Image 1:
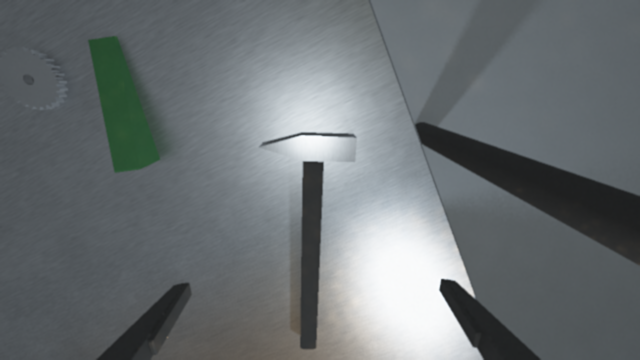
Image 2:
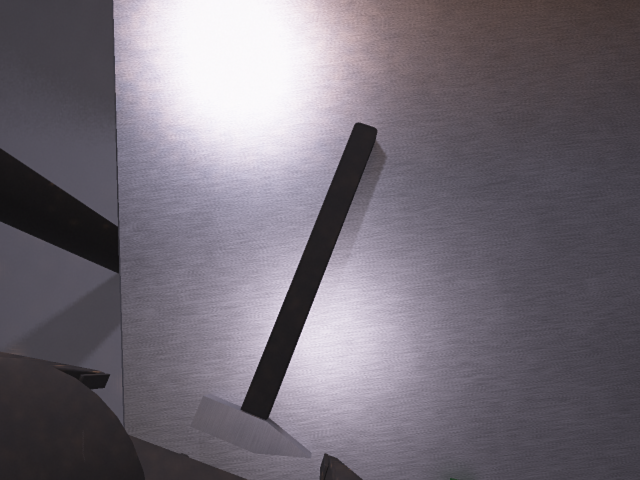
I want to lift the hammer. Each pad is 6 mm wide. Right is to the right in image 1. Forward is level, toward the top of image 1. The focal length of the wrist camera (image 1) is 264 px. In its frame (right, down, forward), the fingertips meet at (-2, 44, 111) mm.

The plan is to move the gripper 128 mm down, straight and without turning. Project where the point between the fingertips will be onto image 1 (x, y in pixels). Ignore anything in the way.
(315, 181)

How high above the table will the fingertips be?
44 mm

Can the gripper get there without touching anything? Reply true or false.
true

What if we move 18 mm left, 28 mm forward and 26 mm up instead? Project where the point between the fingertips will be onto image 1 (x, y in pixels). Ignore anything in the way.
(252, 275)

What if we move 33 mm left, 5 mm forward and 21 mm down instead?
(247, 247)
